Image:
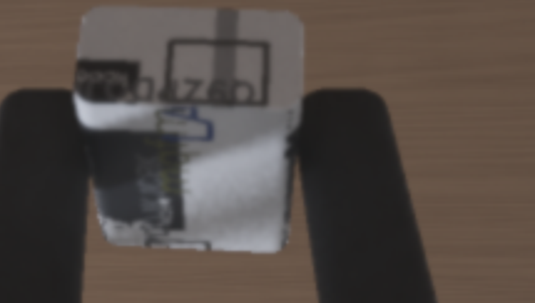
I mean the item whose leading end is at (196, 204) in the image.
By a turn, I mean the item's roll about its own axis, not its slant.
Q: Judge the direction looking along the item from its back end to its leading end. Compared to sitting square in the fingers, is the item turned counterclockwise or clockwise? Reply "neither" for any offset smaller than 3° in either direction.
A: Clockwise
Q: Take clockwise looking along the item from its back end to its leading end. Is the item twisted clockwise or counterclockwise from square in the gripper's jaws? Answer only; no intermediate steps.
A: Clockwise
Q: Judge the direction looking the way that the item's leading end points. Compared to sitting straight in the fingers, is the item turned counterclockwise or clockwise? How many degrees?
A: 4° clockwise
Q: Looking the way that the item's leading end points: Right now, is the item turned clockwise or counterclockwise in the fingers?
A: Clockwise
